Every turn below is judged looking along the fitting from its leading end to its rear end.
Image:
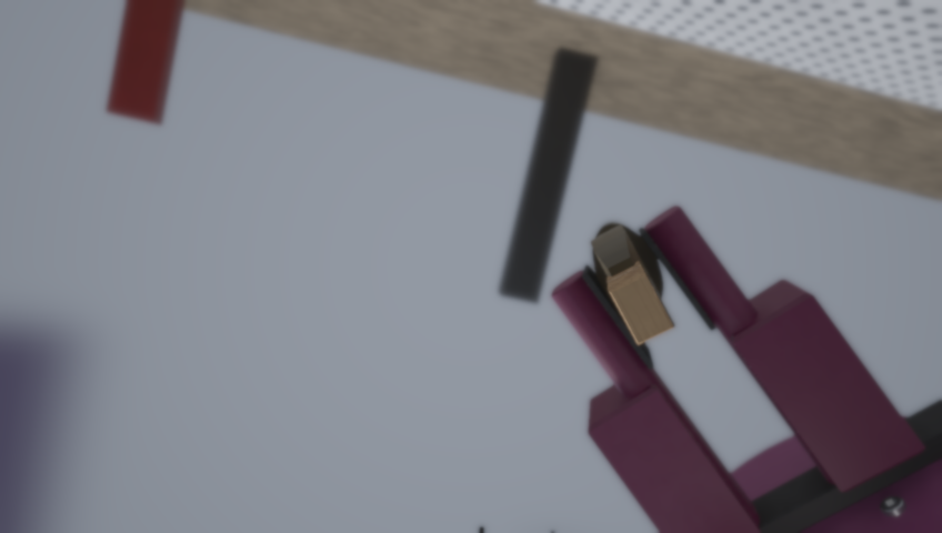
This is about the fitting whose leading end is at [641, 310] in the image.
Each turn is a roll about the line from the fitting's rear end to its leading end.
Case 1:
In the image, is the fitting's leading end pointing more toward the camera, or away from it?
toward

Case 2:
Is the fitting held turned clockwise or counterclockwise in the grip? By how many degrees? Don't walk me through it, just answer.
7 degrees clockwise
